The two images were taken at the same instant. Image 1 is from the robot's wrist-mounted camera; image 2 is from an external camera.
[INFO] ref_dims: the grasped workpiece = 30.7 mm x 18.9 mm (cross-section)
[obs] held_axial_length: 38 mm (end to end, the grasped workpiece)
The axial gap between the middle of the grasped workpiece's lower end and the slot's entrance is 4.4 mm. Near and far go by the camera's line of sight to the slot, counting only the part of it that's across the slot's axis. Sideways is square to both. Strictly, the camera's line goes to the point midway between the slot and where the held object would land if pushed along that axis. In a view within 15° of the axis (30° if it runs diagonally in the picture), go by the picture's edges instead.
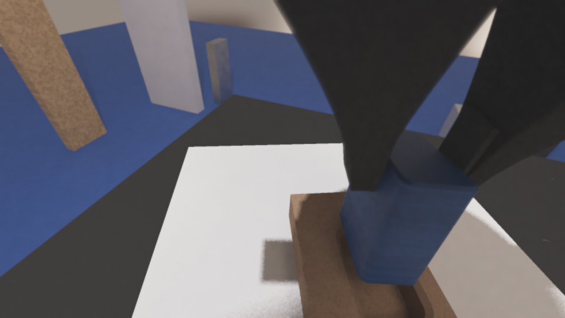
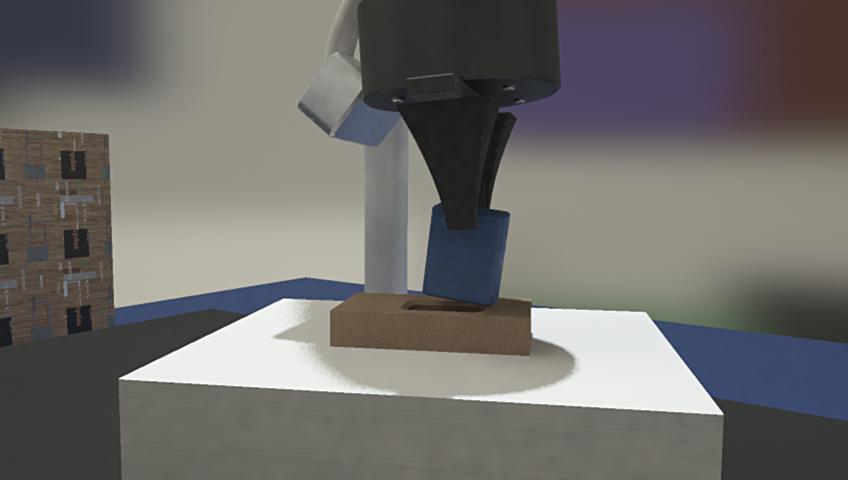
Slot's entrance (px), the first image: [379, 268]
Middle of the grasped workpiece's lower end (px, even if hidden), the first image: [372, 244]
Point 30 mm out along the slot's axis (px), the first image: [411, 213]
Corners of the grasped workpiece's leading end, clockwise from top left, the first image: [339, 213], [381, 216], [415, 284], [360, 282]
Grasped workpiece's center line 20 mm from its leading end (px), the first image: [391, 201]
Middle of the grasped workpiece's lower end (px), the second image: [460, 295]
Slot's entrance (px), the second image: [444, 305]
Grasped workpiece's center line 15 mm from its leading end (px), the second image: [465, 261]
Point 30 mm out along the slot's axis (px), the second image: [445, 235]
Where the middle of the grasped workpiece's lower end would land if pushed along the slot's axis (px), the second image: [460, 306]
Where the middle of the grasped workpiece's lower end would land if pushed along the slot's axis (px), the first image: [369, 250]

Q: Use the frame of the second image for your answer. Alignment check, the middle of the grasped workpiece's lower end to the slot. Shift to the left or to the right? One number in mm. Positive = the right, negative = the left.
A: -6.7

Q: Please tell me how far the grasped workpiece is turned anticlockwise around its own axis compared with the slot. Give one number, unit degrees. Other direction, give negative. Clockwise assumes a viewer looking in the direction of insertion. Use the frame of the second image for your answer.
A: -6

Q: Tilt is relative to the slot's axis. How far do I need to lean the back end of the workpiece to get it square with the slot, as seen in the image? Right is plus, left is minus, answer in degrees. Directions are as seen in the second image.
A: -7°

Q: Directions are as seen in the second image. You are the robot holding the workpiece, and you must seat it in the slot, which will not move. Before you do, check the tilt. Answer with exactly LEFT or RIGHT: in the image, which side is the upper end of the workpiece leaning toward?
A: RIGHT

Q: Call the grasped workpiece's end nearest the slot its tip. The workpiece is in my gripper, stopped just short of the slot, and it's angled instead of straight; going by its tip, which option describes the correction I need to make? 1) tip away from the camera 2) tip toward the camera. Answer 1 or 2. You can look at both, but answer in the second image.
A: 2

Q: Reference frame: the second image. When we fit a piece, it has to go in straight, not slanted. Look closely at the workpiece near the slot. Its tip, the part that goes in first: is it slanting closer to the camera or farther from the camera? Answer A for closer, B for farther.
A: B

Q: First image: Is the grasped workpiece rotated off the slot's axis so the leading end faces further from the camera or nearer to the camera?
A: Nearer

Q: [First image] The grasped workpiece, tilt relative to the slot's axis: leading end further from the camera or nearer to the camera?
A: Nearer

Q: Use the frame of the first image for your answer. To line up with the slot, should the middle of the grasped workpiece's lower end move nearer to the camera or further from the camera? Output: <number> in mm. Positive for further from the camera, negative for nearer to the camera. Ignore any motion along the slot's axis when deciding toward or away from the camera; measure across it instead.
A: -4.1

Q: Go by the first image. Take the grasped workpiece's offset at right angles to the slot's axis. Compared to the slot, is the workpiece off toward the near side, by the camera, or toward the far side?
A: Toward the far side, 4.1 mm.
